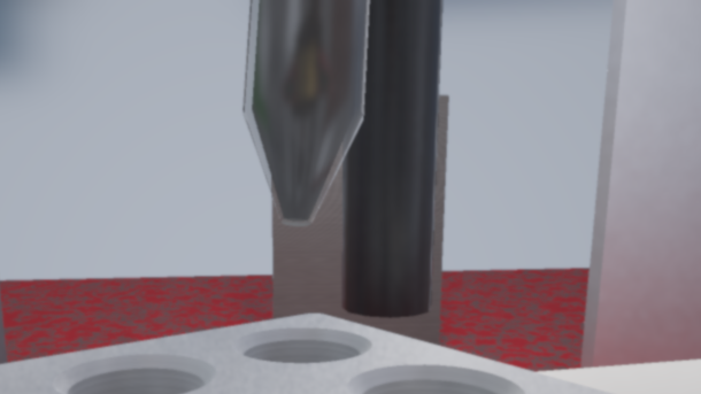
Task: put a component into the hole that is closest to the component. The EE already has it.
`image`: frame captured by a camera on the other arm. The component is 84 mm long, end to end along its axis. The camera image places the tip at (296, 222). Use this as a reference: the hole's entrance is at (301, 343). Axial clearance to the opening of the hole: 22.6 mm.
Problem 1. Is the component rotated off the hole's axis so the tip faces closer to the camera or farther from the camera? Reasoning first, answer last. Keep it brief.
If it were straight, the component would be seen about 85° from end-on
It's seen about 105° from end-on
Its back end leans 105 - 85 = 20° farther from the camera, so its tip points closer to the camera
=> closer
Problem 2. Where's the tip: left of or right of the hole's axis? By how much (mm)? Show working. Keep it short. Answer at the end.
Tip at (296, 222), hole at (301, 343)
Gap along the axis ≈ 22.6 mm
Pushed straight in, it lands at (296, 350)
Its miss has a component of 4.9 px left
Scale that way ≈ 5.55 px/mm
Offset = 4.9 / 5.55 = 0.9 mm
=> 0.9 mm left
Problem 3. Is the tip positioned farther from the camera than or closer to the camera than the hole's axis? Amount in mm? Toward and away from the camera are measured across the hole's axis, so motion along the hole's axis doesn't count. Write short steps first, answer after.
Tip at (296, 222), hole at (301, 343)
Gap along the axis ≈ 22.6 mm
Pushed straight in, it lands at (296, 350)
Its miss has a component of 6.4 px closer to the camera
Scale that way ≈ 1.43 px/mm
Offset = 6.4 / 1.43 = 4.5 mm
=> 4.5 mm closer
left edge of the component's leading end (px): (280, 221)
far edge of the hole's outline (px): (301, 330)
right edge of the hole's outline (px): (360, 343)
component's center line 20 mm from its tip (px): (302, 109)
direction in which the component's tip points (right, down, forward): [-0.06, 0.99, -0.10]
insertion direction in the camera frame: [0.01, 0.97, 0.24]
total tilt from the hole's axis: 20°
